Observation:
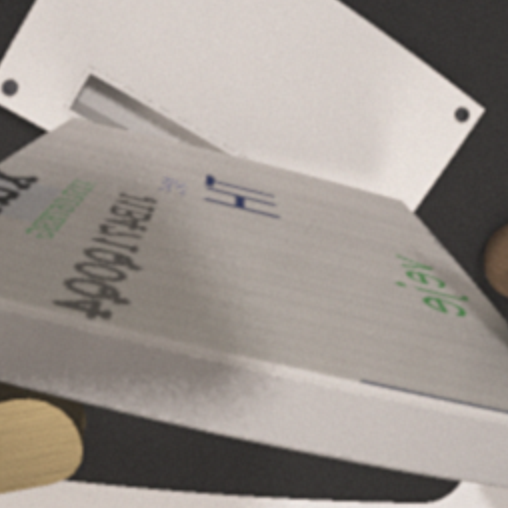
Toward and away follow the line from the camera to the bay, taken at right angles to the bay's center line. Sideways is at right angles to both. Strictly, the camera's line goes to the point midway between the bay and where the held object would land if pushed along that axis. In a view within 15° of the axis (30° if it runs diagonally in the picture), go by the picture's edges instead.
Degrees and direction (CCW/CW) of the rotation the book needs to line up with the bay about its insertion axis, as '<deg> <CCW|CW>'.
18 CW
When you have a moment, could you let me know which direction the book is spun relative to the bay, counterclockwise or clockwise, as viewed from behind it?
Counterclockwise
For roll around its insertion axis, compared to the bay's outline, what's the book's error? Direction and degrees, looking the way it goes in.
Counterclockwise 18°
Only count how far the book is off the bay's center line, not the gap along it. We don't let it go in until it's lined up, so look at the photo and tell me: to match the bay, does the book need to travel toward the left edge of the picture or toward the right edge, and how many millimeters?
Toward the left edge, 3.7 mm
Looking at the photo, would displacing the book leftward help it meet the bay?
Yes
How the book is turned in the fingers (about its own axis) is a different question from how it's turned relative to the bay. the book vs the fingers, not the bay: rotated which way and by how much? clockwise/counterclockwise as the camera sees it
clockwise, 14°
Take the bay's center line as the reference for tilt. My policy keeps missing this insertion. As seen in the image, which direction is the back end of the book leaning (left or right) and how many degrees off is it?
Left, 5 degrees
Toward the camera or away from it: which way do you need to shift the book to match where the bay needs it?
Away
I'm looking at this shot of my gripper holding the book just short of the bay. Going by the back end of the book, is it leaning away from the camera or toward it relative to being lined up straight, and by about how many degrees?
Toward the camera, 6°
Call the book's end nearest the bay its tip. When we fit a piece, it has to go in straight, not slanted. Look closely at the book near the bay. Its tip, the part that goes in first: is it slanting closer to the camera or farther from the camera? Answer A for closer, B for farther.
B
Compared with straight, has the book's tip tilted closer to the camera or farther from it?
Farther from the camera.
